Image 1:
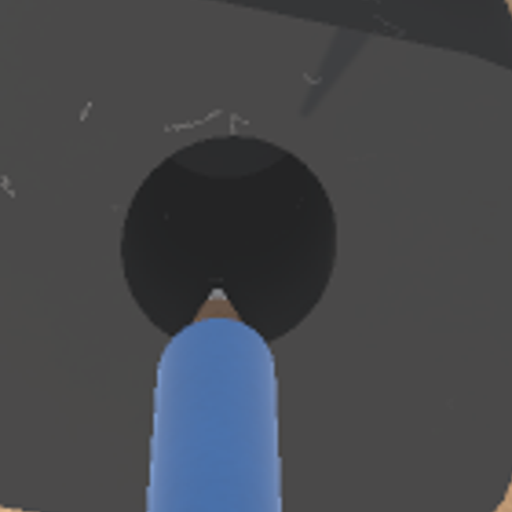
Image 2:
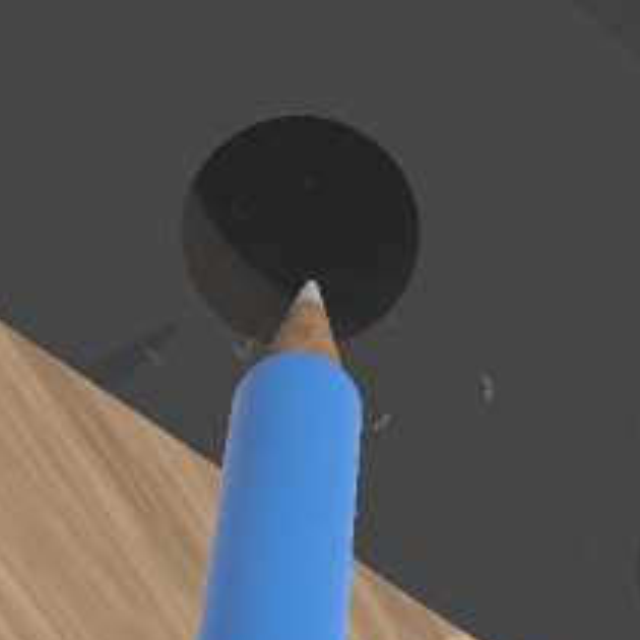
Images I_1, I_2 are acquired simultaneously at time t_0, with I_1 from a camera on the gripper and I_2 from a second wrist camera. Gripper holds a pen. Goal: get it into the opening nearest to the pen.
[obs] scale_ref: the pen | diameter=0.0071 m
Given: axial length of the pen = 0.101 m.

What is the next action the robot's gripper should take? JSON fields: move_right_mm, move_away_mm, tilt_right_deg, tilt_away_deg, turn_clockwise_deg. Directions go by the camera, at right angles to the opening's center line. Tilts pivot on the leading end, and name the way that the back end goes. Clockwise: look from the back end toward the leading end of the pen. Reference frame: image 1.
{"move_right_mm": 0.8, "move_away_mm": -0.9, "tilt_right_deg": 0, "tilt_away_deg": 0, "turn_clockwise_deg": 0}
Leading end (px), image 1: (217, 294)
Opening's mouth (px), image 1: (229, 243)
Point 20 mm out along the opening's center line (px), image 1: (230, 342)
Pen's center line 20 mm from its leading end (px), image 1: (215, 404)
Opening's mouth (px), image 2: (299, 236)
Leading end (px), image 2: (311, 285)
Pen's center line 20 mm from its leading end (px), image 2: (292, 454)
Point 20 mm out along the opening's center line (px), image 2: (279, 391)
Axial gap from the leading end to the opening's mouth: 8 mm
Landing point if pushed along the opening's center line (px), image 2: (317, 228)
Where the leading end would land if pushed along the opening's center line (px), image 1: (217, 257)
